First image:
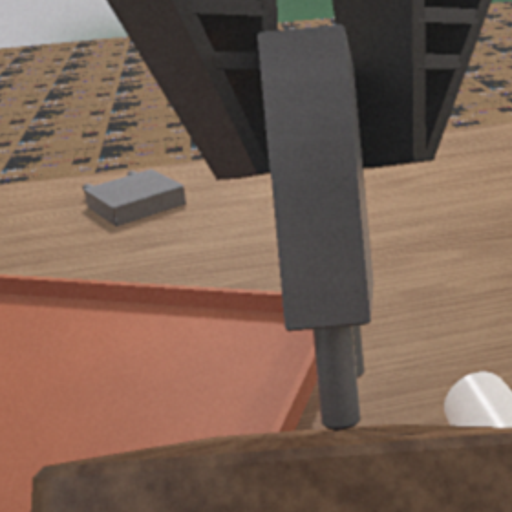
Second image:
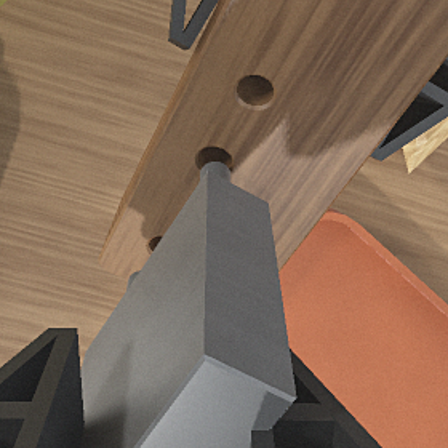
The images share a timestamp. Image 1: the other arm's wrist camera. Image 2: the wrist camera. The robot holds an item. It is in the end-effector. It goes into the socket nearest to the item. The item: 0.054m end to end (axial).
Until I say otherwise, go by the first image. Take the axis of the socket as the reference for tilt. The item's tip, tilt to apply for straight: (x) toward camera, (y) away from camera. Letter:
x
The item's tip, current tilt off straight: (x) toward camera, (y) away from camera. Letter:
y
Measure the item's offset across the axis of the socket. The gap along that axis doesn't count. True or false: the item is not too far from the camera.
False
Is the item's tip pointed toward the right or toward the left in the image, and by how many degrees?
Toward the right, 2°
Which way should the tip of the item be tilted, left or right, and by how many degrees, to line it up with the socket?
Left, 2 degrees
